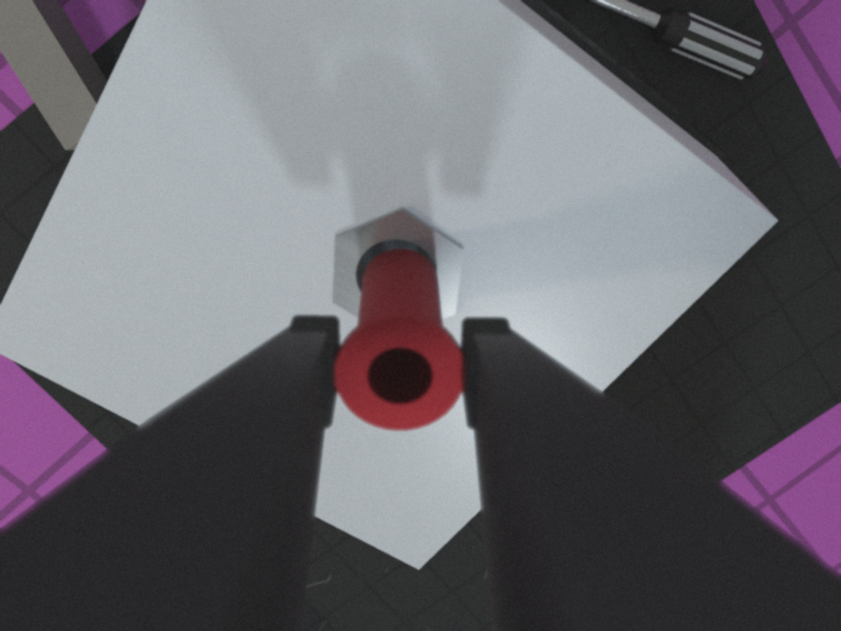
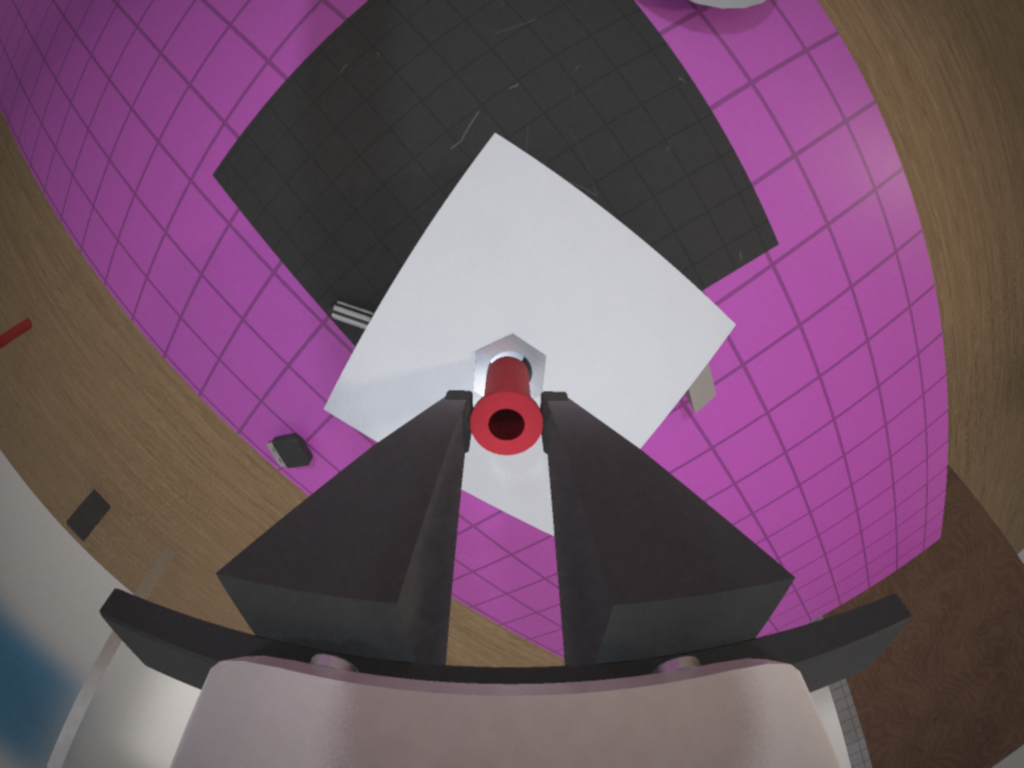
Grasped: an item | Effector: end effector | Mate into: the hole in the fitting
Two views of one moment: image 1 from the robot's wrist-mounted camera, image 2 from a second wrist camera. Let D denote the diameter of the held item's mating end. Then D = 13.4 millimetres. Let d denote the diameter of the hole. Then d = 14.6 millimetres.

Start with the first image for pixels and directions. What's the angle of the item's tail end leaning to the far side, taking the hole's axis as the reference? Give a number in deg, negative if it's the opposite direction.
-4.4
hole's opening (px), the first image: x=396, y=276
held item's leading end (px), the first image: x=400, y=284
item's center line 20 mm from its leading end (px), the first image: x=400, y=337
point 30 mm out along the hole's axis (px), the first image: x=384, y=372
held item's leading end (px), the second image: x=507, y=376
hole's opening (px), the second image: x=509, y=373
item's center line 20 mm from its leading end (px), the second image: x=506, y=404
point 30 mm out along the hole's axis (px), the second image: x=515, y=409
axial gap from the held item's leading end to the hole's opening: 2.7 mm
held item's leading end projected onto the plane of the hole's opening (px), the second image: x=507, y=373
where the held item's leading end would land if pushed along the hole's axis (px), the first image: x=401, y=277
